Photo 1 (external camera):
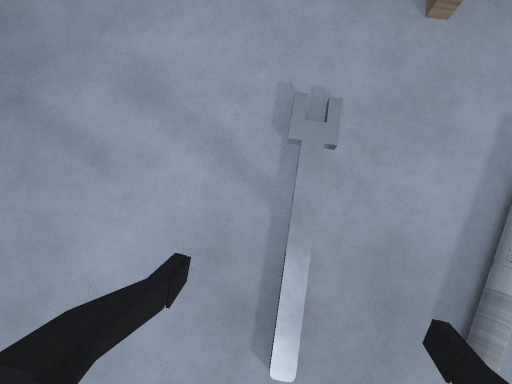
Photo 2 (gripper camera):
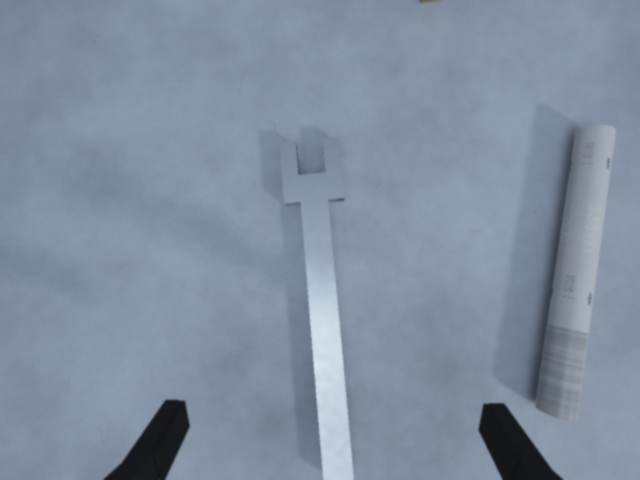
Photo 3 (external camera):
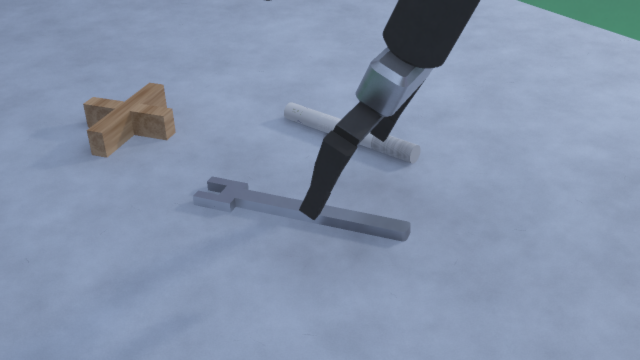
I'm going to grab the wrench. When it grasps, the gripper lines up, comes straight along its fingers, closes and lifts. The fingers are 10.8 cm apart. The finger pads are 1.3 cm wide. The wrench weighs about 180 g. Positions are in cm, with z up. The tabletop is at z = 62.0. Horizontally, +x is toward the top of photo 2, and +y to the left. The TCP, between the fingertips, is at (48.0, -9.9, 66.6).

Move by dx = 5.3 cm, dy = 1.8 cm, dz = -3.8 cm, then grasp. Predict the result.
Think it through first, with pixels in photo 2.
Open fingertips: (189, 272) and (403, 271)
Their height above the table: 0.8 cm
Way in: clear.
The fingers overlap it by 0.3 cm from their tips.
Width at the pads: 1.4 cm
Once gripped, the pads press on it about 10° from head-on.
Weight: about 180 g
Center of mass: (322, 287)
The pads can hold that.
Answer: It's held firmly, and lifts cleanly.

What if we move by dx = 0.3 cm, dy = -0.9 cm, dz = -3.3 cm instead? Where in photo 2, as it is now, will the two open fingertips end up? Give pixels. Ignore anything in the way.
(237, 377) and (468, 379)

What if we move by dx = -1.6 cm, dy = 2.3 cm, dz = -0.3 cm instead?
(129, 453) and (415, 457)

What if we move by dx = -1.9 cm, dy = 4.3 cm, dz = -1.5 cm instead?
(101, 443) and (358, 446)

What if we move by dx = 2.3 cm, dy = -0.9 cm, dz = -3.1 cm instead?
(237, 336) and (467, 336)

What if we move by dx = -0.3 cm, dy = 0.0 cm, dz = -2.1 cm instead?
(208, 398) and (457, 401)

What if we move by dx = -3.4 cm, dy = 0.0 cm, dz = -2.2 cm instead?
(207, 472) and (460, 477)
